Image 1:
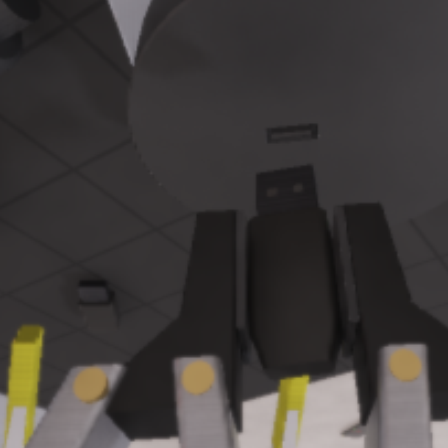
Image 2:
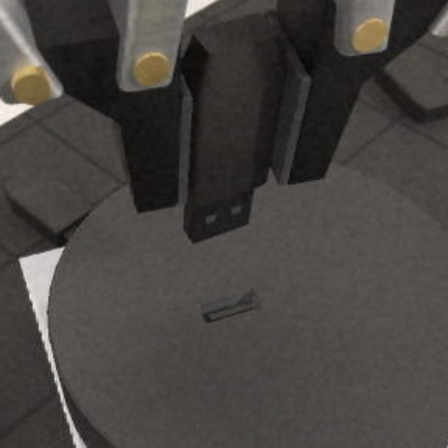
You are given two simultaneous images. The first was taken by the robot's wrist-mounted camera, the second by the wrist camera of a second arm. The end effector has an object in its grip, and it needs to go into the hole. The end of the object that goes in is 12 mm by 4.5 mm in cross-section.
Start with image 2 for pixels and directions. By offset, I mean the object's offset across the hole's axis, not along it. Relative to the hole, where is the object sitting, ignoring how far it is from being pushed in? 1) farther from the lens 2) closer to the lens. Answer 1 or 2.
1
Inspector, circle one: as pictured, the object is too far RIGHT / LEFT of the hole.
Left
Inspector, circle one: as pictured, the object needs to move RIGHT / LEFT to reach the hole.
Right
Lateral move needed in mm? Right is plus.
4 mm
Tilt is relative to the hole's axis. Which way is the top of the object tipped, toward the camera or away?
toward
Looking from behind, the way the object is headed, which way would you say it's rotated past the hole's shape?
Counterclockwise.
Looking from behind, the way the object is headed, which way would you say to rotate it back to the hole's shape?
Clockwise.
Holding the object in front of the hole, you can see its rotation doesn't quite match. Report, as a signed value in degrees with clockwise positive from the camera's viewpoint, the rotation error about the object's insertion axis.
-6 degrees
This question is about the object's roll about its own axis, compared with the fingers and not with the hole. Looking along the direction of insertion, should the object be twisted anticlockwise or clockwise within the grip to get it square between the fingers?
clockwise
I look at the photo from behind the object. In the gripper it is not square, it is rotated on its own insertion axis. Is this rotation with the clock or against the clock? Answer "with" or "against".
against
